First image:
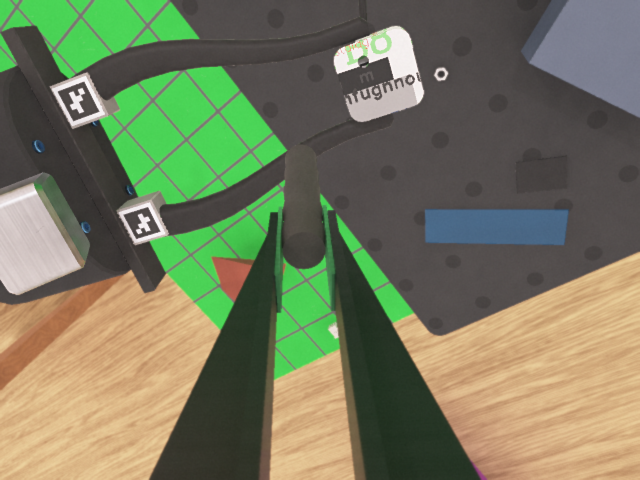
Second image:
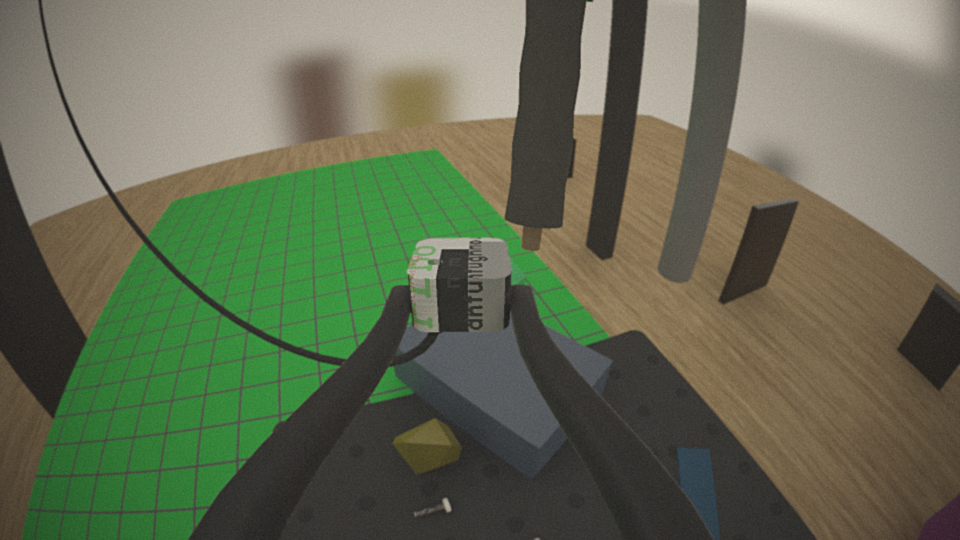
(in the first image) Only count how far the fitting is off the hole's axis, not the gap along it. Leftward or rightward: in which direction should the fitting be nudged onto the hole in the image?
Rightward
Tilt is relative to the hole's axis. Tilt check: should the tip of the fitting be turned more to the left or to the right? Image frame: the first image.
right
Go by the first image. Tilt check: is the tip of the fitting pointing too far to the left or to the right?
left
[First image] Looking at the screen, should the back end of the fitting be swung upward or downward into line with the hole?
upward
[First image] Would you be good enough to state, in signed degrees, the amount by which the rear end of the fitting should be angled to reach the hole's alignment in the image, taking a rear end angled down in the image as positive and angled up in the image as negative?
-3°
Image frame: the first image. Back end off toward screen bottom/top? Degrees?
Toward screen bottom, 3°
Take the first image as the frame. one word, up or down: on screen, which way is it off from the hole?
down
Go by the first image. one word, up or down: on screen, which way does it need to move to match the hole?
up
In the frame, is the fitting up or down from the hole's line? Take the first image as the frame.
It's down from the line in the frame.
